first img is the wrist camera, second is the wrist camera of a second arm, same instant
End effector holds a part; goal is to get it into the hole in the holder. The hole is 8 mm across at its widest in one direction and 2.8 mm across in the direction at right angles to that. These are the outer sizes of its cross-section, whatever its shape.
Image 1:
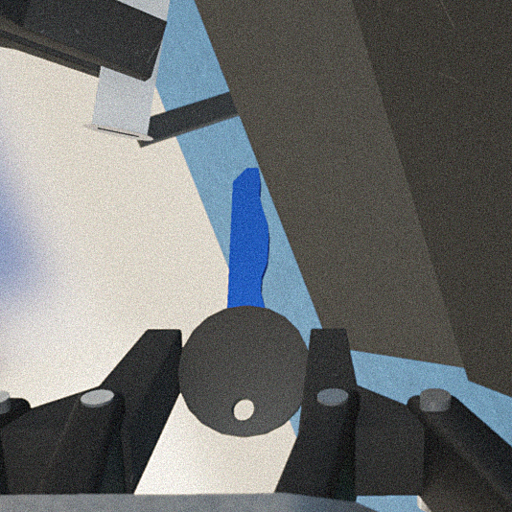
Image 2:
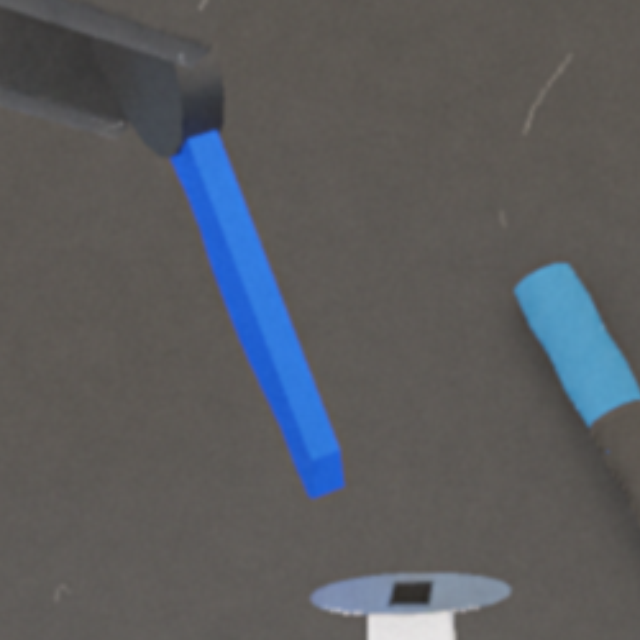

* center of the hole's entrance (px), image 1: [118, 132]
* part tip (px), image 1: [253, 170]
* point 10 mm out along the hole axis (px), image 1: [110, 181]
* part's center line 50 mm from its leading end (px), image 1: [243, 421]
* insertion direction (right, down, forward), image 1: [0.16, -0.99, 0.03]
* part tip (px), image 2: [326, 492]
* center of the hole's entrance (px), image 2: [411, 593]
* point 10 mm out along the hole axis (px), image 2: [406, 448]
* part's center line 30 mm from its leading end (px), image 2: [187, 131]
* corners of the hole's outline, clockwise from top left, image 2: [393, 582], [433, 581], [429, 605], [387, 606]
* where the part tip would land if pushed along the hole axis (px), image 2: [328, 528]
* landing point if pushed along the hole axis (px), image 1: [255, 155]
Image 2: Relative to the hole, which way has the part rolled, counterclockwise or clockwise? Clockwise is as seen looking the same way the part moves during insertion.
counterclockwise
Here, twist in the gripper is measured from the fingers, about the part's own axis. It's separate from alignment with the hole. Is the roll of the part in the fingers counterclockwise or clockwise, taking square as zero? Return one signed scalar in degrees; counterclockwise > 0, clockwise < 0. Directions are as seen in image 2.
0.0
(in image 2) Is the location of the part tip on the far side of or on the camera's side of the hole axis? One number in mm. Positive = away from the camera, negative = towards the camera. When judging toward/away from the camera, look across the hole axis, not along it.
27
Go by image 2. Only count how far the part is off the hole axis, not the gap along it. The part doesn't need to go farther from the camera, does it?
No, it doesn't.
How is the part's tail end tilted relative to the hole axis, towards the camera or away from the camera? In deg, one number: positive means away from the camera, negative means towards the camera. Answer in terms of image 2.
4.1
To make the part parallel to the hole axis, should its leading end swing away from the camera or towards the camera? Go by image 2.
away
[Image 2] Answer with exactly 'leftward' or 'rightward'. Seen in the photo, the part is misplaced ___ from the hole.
leftward
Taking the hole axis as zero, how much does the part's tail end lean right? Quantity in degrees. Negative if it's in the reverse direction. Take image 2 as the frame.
-18.5
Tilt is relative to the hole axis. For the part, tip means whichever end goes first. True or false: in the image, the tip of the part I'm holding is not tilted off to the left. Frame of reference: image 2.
True
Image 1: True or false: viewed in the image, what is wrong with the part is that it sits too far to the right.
True
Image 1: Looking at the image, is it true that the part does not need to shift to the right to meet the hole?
Yes
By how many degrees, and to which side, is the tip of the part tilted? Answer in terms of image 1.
5.0° to the left
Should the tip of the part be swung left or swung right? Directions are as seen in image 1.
It should be swung right.
